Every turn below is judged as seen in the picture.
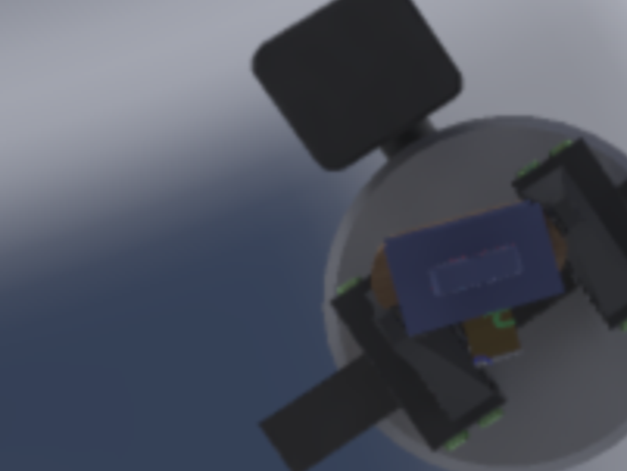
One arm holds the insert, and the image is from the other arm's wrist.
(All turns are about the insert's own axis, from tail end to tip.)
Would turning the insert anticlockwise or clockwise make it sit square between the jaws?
Anticlockwise
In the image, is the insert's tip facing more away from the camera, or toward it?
Toward
